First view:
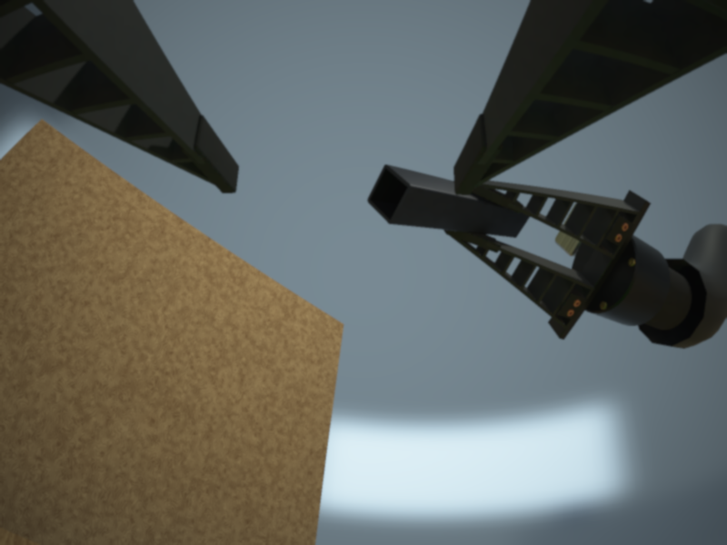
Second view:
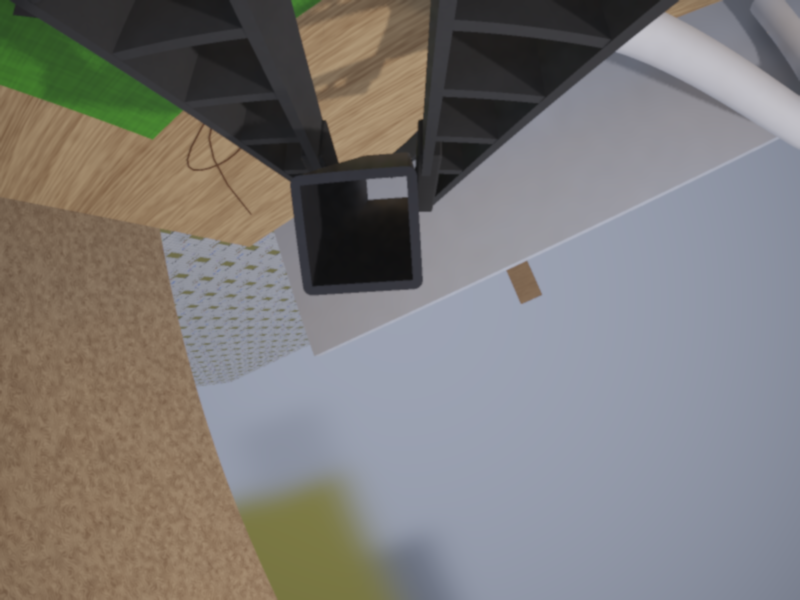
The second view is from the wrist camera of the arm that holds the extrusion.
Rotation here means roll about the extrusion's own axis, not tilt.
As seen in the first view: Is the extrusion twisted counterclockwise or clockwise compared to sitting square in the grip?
clockwise

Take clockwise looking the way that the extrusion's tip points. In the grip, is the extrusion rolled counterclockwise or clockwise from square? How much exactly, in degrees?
5° counterclockwise

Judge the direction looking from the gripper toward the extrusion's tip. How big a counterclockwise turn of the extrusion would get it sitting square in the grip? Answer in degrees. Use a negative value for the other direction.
-5
